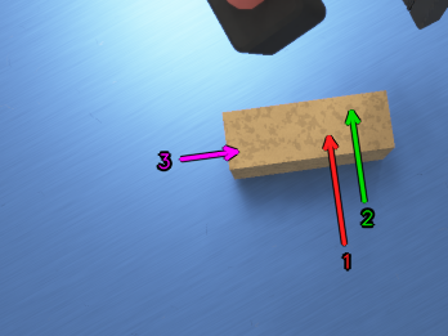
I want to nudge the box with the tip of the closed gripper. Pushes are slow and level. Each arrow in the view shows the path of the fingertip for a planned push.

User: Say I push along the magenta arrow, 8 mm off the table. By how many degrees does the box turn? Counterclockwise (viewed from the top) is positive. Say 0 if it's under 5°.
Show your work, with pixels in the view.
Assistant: The push goes from (181, 159) to (236, 151).
In the view, it goes mostly right.
The center of mass is at (306, 137). Projected to the push's height, it's at (305, 141).
The push's line passes through the center of mass.
Pushing right, through the center of mass, slides it with almost no turn.
Answer: 0
